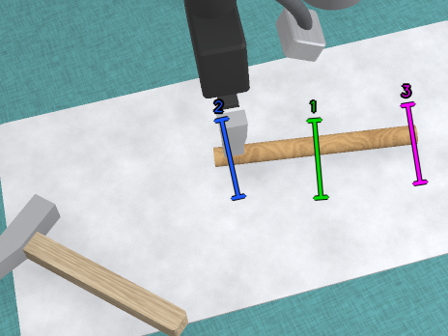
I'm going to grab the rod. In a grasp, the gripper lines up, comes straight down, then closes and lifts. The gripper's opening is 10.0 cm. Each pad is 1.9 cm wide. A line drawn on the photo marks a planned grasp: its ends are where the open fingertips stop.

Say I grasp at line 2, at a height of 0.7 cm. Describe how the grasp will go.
It's held firmly, and lifts cleanly.
